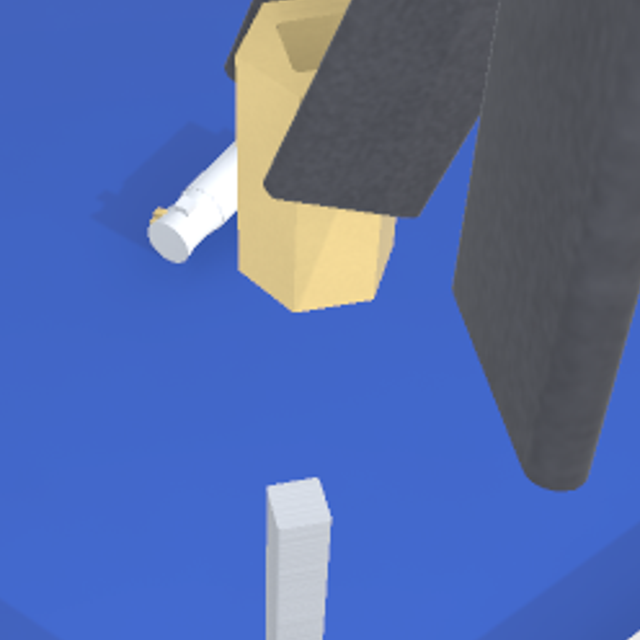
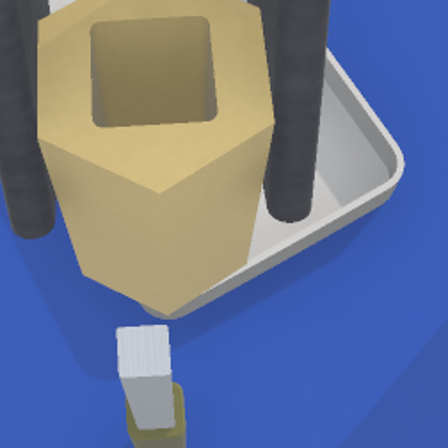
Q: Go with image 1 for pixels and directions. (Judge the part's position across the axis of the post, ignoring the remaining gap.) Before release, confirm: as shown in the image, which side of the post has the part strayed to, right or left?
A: Right

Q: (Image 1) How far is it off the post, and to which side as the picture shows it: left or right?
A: 1.1 mm to the right

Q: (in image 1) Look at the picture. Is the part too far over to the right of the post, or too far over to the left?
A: right

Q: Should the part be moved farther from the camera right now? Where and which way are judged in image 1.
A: Yes

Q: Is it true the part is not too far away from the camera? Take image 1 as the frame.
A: Yes
